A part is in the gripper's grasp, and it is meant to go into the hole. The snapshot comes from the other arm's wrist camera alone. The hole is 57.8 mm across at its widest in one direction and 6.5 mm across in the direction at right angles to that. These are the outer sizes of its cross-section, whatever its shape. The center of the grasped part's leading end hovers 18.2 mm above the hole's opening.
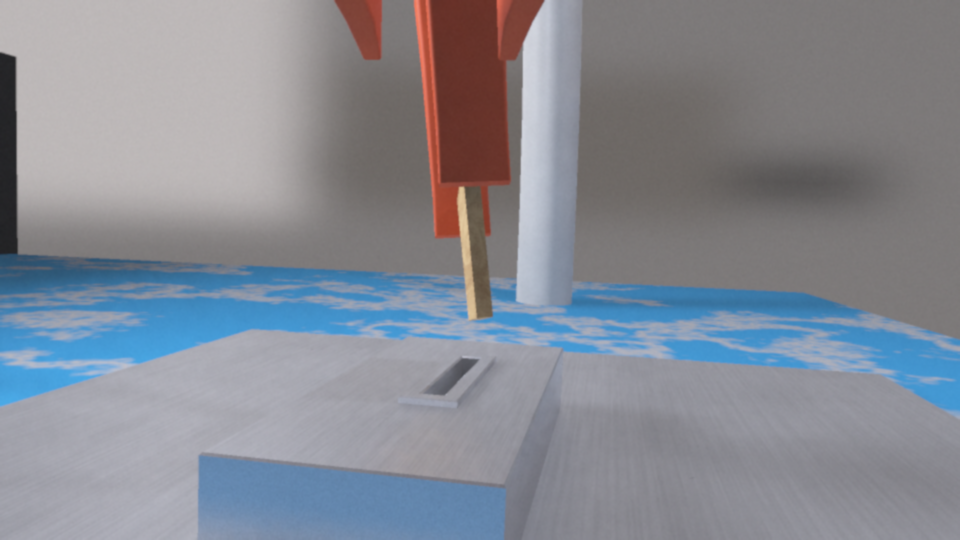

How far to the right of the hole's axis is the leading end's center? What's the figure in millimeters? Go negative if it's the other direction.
7.5
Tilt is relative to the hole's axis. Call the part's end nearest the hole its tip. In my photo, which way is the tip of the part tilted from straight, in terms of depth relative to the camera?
Toward the camera
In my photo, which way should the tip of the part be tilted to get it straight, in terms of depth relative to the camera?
Away from the camera
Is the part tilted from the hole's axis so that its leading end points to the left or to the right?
Right
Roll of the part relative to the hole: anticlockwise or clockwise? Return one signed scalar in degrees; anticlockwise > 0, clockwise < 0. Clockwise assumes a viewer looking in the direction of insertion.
14.0
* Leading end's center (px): (479,319)
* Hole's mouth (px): (454,373)
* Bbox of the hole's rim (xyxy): [421, 356, 480, 395]
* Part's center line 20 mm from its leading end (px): (473,257)
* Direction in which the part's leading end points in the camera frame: [0.10, 0.99, -0.08]
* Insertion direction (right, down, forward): [-0.04, 1.00, 0.08]
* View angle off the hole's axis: 77.5°
